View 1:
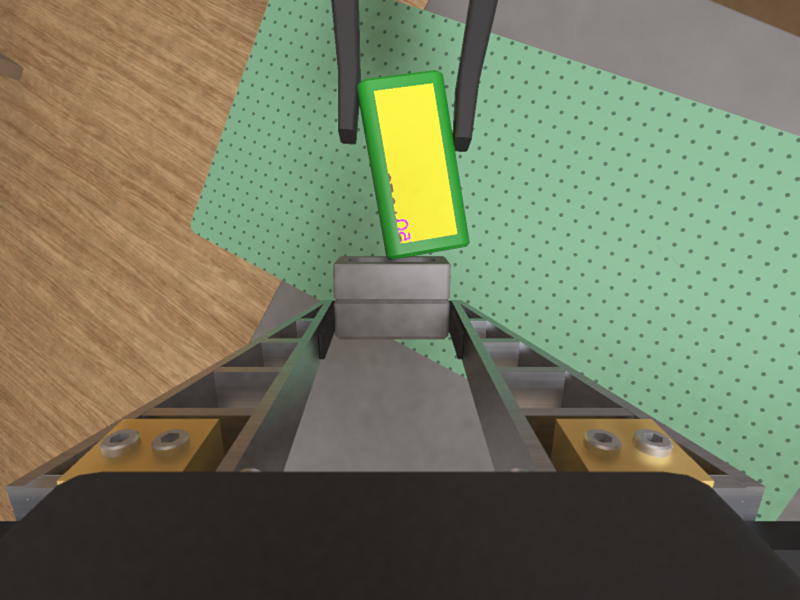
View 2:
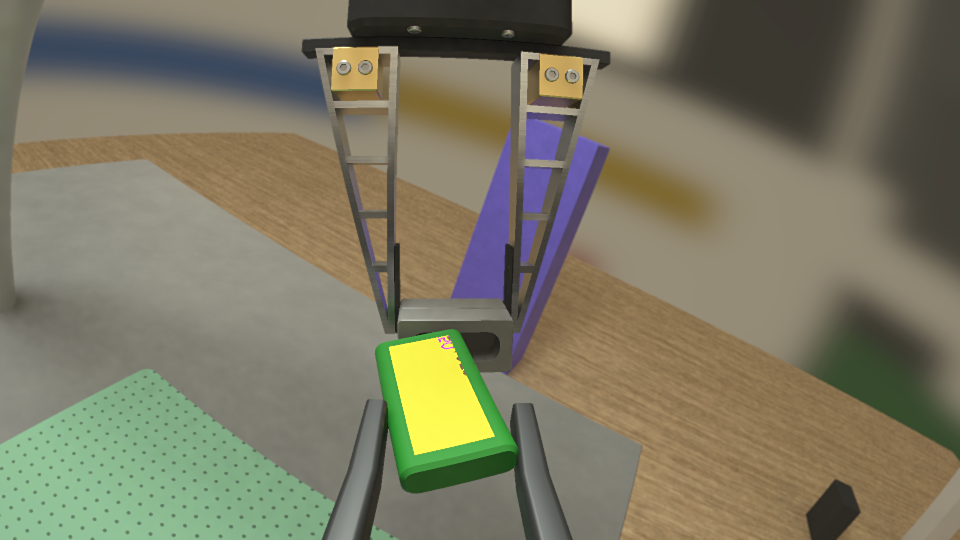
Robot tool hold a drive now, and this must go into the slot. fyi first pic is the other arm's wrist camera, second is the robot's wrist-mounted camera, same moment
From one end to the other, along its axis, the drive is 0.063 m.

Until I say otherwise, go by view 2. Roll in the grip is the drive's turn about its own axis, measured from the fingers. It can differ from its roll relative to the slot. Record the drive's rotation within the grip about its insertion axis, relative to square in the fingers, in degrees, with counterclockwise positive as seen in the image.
+7°
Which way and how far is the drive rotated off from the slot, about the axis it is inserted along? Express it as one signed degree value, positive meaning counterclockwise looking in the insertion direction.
+8°
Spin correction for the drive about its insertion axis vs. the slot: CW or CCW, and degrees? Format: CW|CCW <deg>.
CW 8
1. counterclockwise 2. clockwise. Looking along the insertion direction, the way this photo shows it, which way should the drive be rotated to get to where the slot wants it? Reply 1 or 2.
2
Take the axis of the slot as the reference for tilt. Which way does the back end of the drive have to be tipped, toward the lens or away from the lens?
Toward the lens
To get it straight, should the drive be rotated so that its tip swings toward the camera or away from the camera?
Away from the camera
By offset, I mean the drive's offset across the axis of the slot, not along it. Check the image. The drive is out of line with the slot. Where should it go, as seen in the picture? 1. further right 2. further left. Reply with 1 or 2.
1
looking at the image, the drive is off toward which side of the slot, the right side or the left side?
the left side
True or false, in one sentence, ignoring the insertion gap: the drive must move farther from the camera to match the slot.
True, it must move farther from the camera.
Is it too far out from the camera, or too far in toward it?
Too far in toward the camera, 2 mm.
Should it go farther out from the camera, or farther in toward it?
Farther out from the camera, 2 mm.
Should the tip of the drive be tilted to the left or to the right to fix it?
The tip should be tilted to the right.
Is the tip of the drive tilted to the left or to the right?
The tip is tilted to the left.
